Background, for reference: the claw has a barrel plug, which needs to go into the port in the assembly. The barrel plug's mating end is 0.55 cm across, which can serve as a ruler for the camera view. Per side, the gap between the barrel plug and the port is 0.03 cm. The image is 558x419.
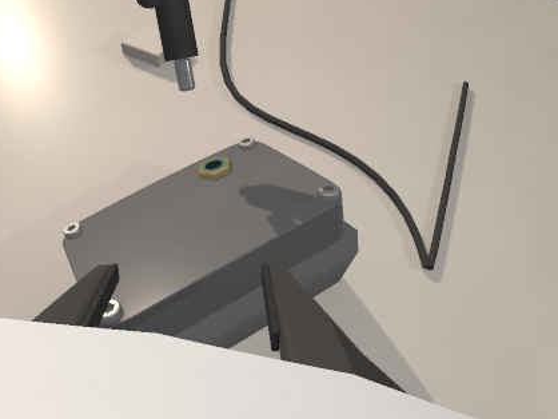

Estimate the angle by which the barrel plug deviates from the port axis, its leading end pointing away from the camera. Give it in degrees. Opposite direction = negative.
-14.0
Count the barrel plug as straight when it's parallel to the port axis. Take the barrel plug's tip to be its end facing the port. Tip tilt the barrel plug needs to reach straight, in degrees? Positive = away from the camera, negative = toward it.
+14.0°
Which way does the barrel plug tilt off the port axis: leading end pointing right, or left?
left
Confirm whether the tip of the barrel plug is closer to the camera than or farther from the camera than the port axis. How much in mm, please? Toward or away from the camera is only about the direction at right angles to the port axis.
farther, 2.7 mm
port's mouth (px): (213, 164)
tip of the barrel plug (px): (187, 90)
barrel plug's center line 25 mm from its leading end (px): (174, 18)
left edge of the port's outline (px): (205, 167)
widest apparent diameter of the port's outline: 17 px
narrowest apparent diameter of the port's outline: 8 px
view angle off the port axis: 62.3°
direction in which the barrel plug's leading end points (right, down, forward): [0.16, 0.86, 0.49]
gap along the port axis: 28.5 mm
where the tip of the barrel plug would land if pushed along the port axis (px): (209, 162)
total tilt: 15.2°
